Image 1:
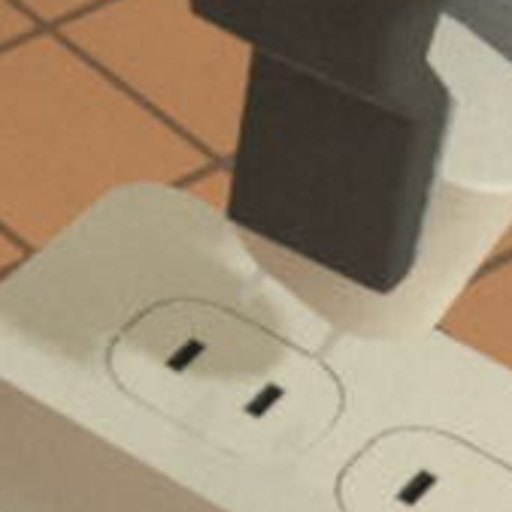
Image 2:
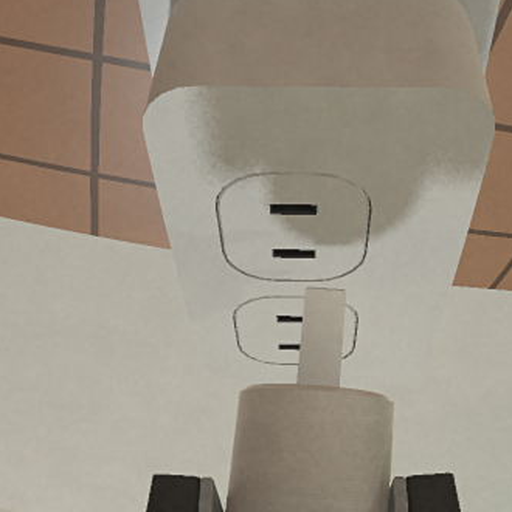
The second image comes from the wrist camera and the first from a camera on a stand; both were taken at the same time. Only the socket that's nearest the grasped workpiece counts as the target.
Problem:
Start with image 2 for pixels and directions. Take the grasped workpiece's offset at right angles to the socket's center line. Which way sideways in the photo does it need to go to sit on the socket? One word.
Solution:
left

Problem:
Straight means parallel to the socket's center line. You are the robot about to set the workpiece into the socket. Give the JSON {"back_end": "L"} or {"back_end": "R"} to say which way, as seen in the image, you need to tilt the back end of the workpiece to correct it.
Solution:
{"back_end": "R"}

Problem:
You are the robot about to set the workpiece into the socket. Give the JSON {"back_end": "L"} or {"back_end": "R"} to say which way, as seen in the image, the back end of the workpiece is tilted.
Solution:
{"back_end": "L"}

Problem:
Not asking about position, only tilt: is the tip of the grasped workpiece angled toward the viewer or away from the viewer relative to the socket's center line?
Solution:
toward

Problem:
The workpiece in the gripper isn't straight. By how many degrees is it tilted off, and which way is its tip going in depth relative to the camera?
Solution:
15°, tip toward the camera

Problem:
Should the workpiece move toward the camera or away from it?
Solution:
toward

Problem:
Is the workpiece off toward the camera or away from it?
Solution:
away
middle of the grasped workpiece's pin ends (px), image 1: (289, 320)
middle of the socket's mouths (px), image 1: (224, 377)
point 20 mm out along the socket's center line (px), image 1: (254, 269)
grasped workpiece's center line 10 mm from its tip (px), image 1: (318, 278)
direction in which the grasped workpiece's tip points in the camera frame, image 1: [-0.24, 0.57, 0.78]
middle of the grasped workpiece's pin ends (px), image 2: (325, 299)
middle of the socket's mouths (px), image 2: (293, 232)
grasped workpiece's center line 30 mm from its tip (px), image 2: (309, 481)
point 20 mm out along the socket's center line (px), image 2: (290, 338)
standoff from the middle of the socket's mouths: 10 mm
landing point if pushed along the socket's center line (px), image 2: (325, 248)
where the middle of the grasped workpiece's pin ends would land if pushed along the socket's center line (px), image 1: (274, 374)
